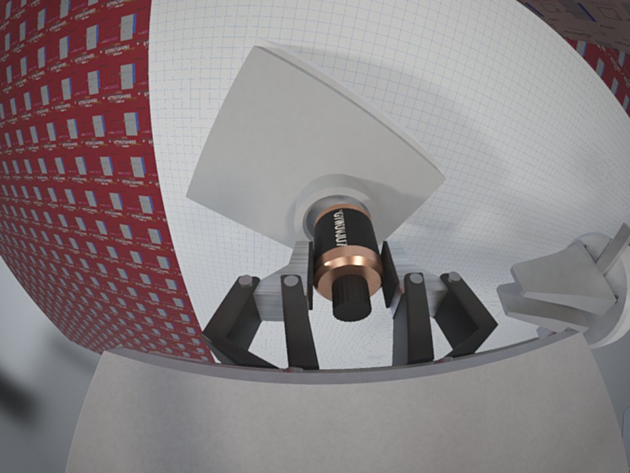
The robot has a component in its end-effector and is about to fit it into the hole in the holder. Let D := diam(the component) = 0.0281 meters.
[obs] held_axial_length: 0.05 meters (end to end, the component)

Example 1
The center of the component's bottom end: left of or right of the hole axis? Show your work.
Leading end at (342, 225), hole at (337, 224)
Gap along the axis ≈ 9.7 mm
Pushed straight in, it lands at (341, 214)
Its miss has a component of 5.4 px right
Scale that way ≈ 1.9 px/mm
Offset = 5.4 / 1.9 = 2.8 mm
So: right

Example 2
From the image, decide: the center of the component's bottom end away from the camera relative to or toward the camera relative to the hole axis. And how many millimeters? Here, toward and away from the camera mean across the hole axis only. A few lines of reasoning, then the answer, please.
Leading end at (342, 225), hole at (337, 224)
Gap along the axis ≈ 9.7 mm
Pushed straight in, it lands at (341, 214)
Its miss has a component of 10.2 px toward the camera
Scale that way ≈ 1.53 px/mm
Offset = 10.2 / 1.53 = 6.7 mm
So: 6.7 mm toward
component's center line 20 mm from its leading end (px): (346, 254)
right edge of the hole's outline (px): (367, 221)
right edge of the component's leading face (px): (367, 222)
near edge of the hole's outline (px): (333, 198)
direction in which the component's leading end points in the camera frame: [0.01, -0.65, 0.76]
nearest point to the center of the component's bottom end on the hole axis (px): (338, 236)
